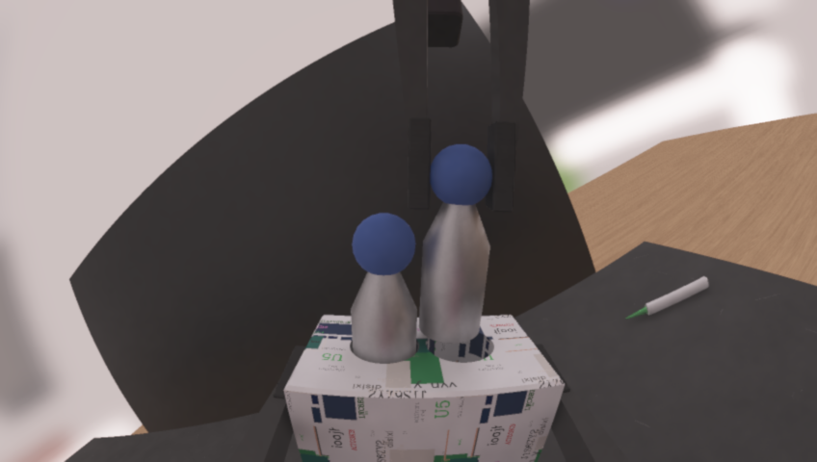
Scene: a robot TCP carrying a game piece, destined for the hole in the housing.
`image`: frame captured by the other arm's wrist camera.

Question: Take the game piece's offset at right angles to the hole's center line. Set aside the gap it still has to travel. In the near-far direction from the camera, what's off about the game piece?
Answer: It's too far from the camera.
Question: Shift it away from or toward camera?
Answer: Toward
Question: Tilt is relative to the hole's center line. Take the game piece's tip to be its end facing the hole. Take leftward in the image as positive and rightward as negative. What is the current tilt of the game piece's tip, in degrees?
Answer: 2°
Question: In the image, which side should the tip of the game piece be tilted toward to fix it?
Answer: Right
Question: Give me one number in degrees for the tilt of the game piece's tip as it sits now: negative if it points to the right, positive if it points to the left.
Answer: +2°
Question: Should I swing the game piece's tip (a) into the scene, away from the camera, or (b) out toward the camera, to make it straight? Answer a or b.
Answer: b
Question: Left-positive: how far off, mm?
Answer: 5.0 mm
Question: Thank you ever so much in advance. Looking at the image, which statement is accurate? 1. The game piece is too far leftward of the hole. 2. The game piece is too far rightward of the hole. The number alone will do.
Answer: 1
